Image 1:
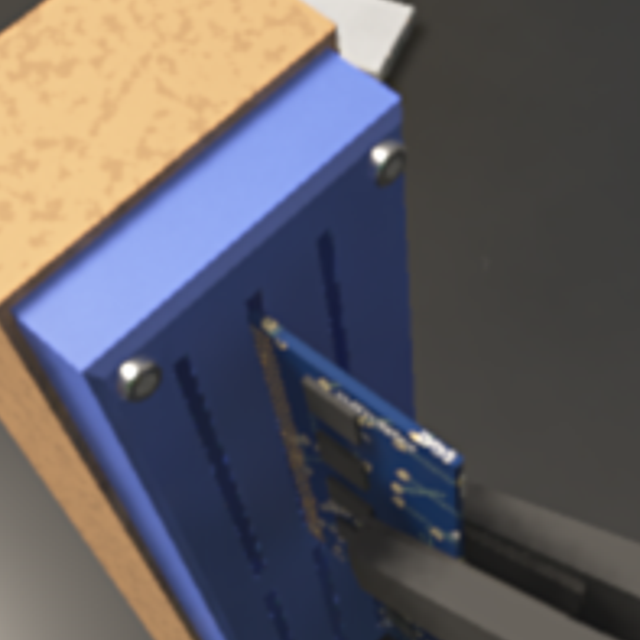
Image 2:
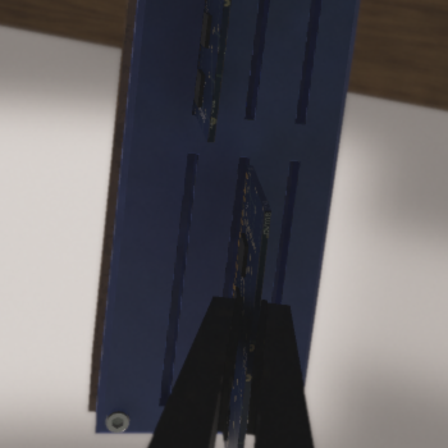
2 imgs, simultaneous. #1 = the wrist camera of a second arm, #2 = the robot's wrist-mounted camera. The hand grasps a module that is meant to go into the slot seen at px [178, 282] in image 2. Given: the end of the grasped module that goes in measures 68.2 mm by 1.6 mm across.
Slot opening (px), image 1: (345, 376)
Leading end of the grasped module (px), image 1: (286, 440)
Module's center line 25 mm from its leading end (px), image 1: (408, 531)
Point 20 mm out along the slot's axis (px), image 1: (436, 449)
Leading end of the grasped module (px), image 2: (235, 291)
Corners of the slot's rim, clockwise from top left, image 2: (187, 155), (197, 156), (169, 404), (159, 404)
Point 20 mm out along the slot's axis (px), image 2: (184, 319)
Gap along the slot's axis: 0.0018 m
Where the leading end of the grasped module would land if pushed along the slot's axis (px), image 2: (234, 288)
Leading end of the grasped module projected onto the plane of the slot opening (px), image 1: (278, 434)
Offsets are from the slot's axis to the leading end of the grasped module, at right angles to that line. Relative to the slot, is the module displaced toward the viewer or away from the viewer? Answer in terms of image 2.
Away from the viewer
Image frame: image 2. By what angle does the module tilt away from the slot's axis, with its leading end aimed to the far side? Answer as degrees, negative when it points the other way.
1
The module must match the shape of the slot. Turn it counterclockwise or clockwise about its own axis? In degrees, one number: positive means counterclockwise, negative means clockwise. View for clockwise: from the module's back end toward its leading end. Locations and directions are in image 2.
-1
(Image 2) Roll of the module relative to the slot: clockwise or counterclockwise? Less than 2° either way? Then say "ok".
ok
